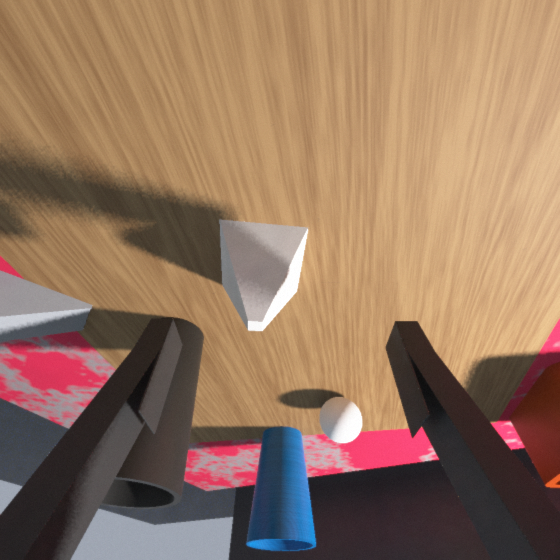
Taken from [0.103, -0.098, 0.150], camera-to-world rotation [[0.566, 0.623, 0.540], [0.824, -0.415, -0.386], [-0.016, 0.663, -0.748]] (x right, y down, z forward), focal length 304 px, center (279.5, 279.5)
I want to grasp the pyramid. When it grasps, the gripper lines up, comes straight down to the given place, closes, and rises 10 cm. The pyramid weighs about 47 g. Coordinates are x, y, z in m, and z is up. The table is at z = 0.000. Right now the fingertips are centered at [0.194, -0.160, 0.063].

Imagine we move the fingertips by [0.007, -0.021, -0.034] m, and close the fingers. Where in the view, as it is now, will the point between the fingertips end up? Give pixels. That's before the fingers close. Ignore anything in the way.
[260, 305]

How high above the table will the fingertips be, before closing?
0.029 m

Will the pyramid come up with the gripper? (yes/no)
yes

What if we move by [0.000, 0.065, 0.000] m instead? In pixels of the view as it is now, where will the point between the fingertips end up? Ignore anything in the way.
[429, 272]

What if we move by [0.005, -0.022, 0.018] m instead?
[249, 389]

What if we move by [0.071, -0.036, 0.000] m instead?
[298, 413]

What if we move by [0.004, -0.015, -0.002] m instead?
[262, 346]

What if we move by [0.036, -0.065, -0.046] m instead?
[237, 340]

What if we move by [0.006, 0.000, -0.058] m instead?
[290, 263]

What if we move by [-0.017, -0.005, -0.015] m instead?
[254, 292]
